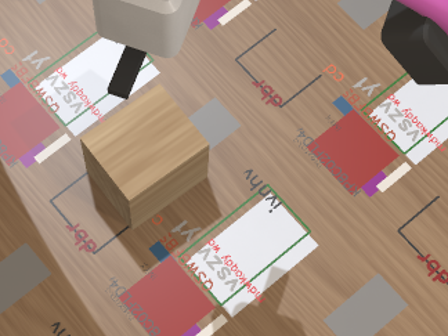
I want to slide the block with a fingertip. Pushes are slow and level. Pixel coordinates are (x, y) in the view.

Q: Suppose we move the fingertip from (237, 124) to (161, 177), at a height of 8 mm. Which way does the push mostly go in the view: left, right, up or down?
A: left

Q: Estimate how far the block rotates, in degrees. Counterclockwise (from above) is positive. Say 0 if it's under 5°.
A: -33
